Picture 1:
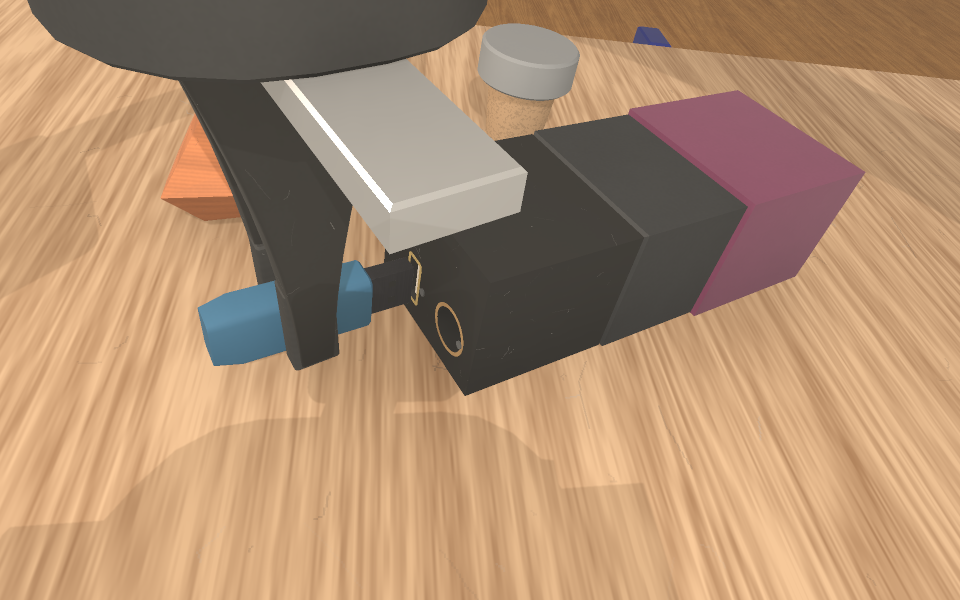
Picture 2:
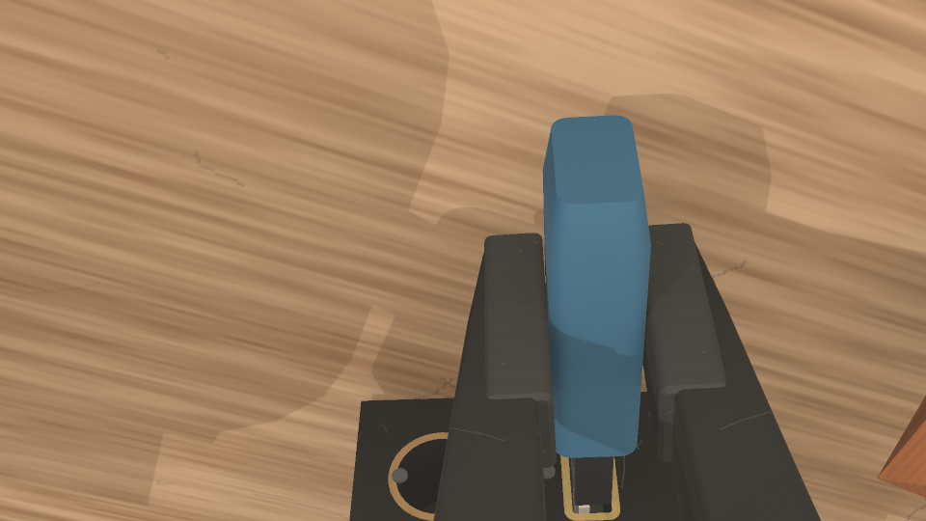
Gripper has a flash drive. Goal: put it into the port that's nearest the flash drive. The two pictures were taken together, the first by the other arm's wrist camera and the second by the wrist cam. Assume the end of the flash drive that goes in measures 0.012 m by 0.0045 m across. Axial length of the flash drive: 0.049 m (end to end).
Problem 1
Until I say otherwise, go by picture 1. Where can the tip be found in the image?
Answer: (408, 279)
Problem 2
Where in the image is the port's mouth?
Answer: (413, 278)
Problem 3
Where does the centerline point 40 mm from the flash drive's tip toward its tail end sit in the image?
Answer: (247, 325)
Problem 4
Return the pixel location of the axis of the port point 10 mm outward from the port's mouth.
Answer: (376, 288)
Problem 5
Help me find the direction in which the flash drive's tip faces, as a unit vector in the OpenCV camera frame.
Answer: [0.85, -0.27, 0.46]
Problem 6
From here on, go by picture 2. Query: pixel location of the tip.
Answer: (589, 464)
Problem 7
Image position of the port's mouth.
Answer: (588, 471)
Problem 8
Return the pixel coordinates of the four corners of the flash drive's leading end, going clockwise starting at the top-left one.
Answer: (568, 426), (603, 425), (611, 505), (574, 506)
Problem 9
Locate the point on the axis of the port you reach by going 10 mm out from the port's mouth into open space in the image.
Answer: (590, 422)
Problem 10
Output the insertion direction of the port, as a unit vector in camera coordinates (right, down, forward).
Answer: [0.06, 0.72, 0.69]
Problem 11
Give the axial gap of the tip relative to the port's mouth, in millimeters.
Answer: 1 mm
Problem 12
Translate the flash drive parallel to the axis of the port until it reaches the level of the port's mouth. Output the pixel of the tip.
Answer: (589, 470)
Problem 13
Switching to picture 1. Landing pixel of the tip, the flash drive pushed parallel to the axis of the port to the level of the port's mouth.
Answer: (413, 278)
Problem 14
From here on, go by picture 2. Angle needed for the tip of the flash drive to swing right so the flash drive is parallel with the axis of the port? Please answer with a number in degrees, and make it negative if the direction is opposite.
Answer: 0
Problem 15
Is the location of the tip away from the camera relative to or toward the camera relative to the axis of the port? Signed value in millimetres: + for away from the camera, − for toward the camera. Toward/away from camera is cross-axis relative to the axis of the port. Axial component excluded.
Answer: 0
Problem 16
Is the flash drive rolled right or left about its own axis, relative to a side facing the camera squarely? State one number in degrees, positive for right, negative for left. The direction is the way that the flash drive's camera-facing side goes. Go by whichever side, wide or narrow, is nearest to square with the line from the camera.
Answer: 5
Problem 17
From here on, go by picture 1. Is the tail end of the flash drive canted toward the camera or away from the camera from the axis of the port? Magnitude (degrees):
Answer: 0°
